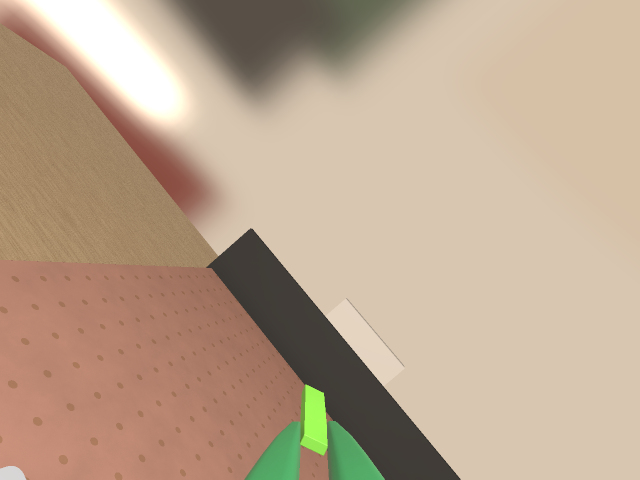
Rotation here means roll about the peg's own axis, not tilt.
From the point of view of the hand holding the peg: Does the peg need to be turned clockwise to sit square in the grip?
no
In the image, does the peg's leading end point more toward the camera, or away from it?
away
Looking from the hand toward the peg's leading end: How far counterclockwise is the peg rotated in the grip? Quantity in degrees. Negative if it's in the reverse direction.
-27
